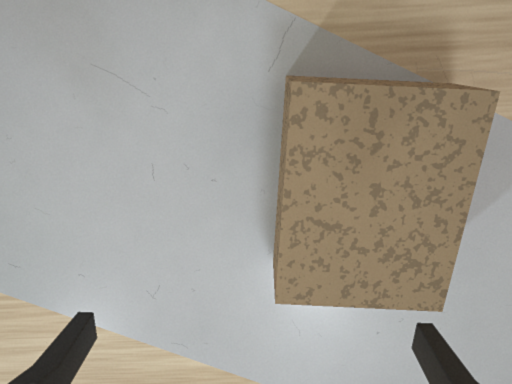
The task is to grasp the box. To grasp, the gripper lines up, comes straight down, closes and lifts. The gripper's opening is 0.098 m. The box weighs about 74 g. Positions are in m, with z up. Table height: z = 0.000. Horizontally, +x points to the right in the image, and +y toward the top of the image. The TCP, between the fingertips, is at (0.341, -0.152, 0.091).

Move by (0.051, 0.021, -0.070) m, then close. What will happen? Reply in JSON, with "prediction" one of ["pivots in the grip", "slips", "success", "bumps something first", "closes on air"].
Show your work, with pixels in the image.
Open fingertips: (261, 186) and (475, 192)
Their height above the table: 0.021 m
Way in: clear.
The fingers overlap it by 0.017 m from their tips.
Width at the pads: 0.077 m
Once gripped, the pads press on it head-on.
Weight: about 74 g
Center of mass: (364, 193), 0.003 m horizontally from the middle of where it's gripped
The pads can hold that.
Answer: {"prediction": "success"}

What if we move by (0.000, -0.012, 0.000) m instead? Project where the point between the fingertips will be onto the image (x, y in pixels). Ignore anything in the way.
(254, 361)

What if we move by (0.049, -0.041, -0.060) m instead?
(356, 314)

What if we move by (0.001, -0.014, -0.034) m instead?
(257, 300)

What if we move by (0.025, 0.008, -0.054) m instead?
(315, 230)
